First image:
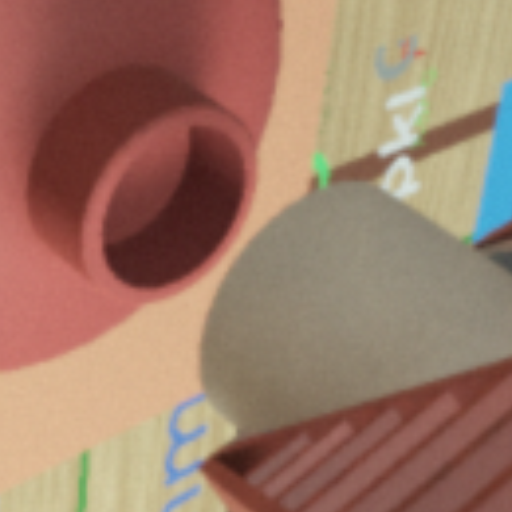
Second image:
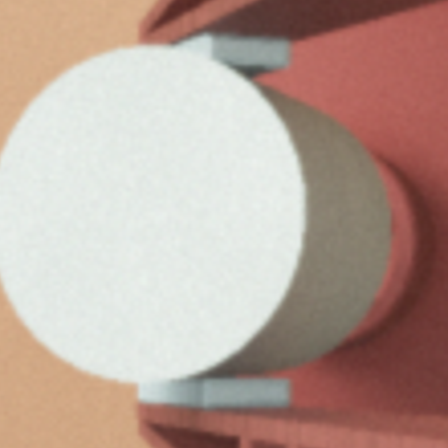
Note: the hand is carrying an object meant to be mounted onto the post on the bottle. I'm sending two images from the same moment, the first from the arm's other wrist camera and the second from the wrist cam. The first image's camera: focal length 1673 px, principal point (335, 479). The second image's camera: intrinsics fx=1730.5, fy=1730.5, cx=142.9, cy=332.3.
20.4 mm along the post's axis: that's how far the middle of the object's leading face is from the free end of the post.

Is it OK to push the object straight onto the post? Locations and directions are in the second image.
Yes. It's lined up and straight, so slide it straight on.
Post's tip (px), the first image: (175, 209)
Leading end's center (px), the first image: (305, 305)
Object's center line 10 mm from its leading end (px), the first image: (374, 357)
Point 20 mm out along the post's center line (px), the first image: (301, 303)
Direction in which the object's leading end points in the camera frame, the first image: [-0.67, -0.54, 0.51]
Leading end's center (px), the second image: (255, 234)
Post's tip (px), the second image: (312, 243)
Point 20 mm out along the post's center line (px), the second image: (259, 232)
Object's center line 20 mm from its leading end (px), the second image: (187, 222)
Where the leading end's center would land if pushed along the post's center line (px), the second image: (310, 244)
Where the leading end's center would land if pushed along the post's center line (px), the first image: (177, 210)
